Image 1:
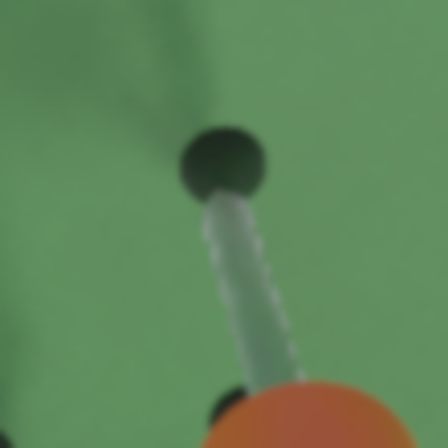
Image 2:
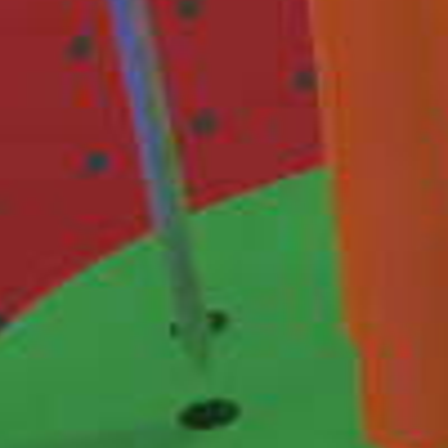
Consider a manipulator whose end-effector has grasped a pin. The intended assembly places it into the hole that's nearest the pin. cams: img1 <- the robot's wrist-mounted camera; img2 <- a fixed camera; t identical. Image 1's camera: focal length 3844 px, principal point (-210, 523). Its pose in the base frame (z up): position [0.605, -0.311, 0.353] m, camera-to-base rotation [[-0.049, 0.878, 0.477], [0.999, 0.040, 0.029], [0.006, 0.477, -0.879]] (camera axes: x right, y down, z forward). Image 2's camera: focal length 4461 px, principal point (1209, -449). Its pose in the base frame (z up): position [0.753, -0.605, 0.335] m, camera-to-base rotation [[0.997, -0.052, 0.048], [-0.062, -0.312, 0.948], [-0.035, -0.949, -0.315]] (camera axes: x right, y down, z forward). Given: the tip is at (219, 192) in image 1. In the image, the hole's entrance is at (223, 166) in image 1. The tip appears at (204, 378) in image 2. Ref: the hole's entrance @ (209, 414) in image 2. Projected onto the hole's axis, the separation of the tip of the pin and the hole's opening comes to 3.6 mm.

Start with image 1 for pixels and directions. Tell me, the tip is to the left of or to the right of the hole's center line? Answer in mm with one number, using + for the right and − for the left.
-0.6
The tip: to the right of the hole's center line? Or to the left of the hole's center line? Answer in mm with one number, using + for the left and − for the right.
+0.6
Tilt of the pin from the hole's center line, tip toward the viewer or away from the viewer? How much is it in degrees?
Away, 4°
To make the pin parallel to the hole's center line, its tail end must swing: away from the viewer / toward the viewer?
Away
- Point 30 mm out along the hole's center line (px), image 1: (288, 414)
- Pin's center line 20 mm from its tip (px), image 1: (258, 327)
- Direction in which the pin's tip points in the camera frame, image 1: [0.00, -0.41, 0.91]
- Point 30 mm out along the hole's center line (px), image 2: (169, 74)
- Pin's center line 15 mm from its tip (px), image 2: (169, 212)
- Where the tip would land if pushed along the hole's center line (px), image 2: (209, 418)
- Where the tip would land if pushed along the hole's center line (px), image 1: (212, 166)
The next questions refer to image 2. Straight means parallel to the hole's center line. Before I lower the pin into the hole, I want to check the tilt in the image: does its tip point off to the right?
Yes
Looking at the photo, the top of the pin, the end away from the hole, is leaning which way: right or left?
left
